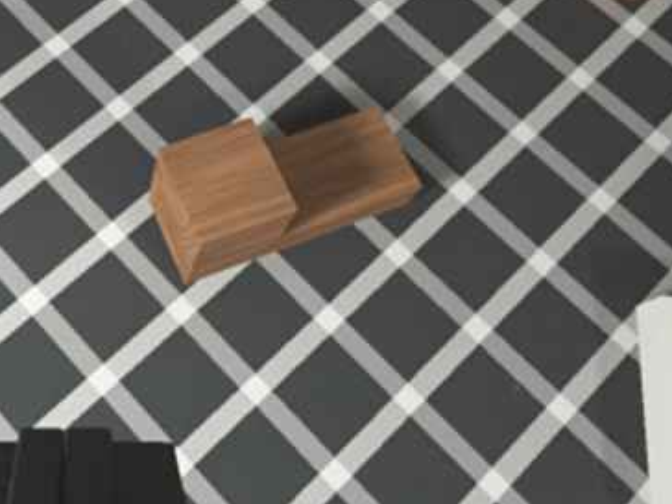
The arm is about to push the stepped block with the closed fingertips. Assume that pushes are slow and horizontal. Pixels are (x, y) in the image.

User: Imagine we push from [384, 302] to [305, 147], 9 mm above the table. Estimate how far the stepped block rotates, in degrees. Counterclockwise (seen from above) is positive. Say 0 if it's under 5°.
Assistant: 49

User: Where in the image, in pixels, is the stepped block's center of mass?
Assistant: [258, 194]

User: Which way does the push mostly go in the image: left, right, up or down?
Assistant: up
